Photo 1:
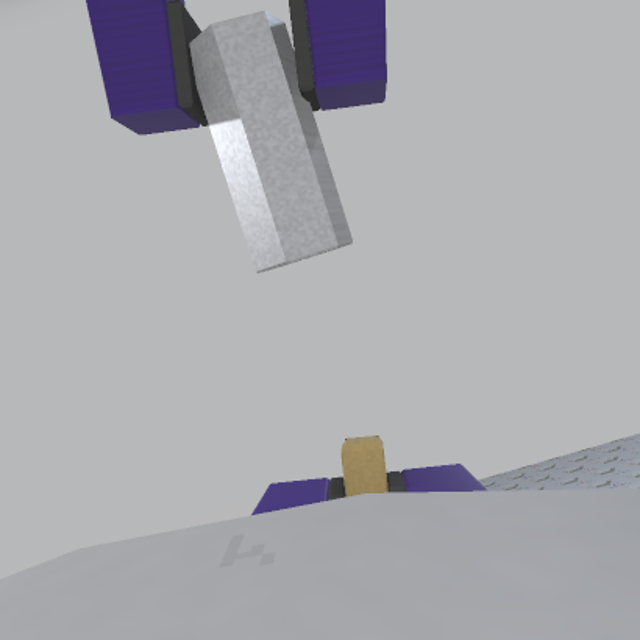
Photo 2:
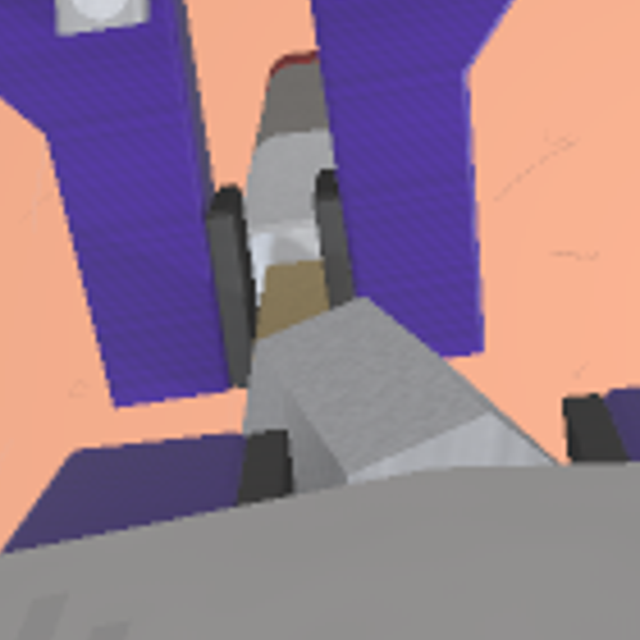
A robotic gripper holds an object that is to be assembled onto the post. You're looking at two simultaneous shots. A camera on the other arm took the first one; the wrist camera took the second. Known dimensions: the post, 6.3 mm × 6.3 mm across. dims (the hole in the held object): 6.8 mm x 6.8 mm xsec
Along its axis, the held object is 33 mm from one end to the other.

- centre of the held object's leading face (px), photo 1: [305, 258]
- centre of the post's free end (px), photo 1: [361, 439]
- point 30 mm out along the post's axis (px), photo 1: [339, 243]
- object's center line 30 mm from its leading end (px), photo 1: [240, 53]
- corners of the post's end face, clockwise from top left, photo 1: [344, 438], [378, 434], [378, 441], [343, 444]
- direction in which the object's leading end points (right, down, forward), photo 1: [0.30, 0.95, 0.05]
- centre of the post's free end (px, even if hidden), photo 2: [296, 398]
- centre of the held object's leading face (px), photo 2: [345, 412]
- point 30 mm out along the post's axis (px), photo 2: [284, 554]
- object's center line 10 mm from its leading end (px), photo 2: [375, 451]
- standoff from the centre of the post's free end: 27.8 mm
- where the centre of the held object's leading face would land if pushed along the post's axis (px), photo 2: [345, 291]
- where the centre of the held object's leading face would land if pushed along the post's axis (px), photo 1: [327, 453]
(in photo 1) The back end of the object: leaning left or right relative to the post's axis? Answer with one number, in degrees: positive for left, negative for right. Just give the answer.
11
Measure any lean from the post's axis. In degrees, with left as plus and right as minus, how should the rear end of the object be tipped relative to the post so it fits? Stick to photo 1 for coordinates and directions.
-11°
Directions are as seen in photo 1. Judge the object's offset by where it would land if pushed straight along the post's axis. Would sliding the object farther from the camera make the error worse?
No
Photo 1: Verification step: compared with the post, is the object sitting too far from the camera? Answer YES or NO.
NO
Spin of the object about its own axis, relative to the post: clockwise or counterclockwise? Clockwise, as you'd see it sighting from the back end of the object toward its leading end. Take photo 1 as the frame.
clockwise
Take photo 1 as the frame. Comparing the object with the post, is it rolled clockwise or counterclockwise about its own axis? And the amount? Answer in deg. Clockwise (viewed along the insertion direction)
clockwise, 16 deg
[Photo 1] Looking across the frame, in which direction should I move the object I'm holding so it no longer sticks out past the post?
To the right.
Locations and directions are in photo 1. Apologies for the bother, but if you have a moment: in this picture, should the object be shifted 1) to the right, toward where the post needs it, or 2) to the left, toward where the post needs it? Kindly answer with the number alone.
1
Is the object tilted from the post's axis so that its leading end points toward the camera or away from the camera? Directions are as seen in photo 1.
away
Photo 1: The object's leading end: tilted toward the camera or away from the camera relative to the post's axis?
away
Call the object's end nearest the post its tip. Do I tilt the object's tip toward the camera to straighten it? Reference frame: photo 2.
Yes.
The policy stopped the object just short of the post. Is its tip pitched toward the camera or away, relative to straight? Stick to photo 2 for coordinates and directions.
Its tip is pitched away from the camera.
